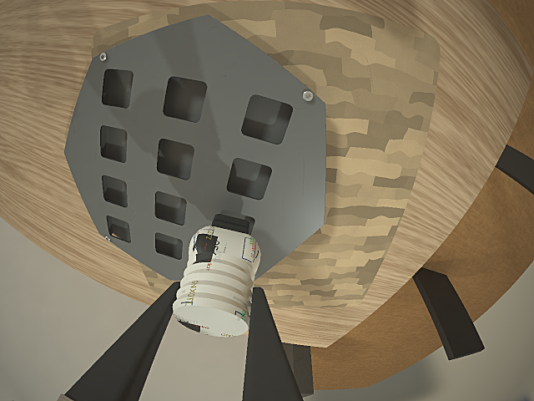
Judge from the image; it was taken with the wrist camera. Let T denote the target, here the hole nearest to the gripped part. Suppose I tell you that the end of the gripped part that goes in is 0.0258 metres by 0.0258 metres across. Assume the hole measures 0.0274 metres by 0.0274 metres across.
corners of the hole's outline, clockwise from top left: (221, 208), (256, 218), (247, 243), (215, 235)
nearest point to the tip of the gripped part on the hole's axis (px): (232, 236)
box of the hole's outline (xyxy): [215, 208, 256, 243]
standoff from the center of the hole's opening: 11 mm
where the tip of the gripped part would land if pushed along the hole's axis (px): (232, 221)
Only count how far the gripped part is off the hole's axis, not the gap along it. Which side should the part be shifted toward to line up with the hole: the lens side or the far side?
the far side
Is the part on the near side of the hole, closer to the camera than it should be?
Yes
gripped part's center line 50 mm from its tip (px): (218, 283)
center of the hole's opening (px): (235, 227)
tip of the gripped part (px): (229, 229)
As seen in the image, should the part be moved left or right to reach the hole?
Right
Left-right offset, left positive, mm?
3 mm
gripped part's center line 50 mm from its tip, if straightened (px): (216, 282)
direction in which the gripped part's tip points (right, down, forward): [0.02, -0.52, 0.85]
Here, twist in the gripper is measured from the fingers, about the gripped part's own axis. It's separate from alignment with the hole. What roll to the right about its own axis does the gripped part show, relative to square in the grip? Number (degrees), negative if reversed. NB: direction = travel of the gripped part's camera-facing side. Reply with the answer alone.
14
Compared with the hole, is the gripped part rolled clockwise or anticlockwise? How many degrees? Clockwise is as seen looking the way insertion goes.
anticlockwise, 2°
